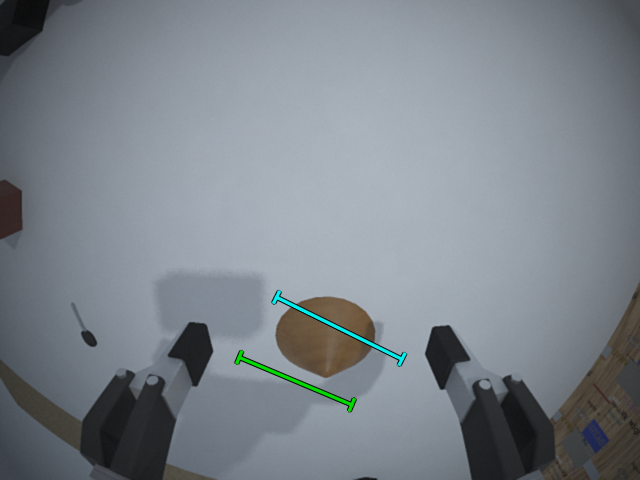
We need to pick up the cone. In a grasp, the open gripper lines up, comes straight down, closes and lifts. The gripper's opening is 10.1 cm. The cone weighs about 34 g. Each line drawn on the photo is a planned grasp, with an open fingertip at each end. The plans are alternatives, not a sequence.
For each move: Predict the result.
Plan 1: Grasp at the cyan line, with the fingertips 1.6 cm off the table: It slips out of the fingers as they lift.
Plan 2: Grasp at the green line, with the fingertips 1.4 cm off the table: The fingers miss it, and close on air.
